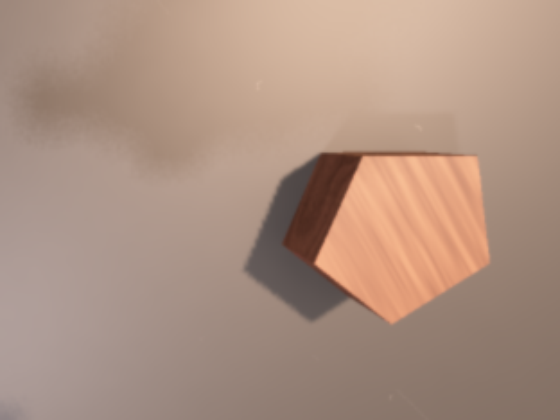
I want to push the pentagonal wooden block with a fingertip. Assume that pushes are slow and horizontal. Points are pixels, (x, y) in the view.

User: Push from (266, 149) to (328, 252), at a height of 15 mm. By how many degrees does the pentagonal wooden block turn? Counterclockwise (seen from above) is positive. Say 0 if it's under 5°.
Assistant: 18
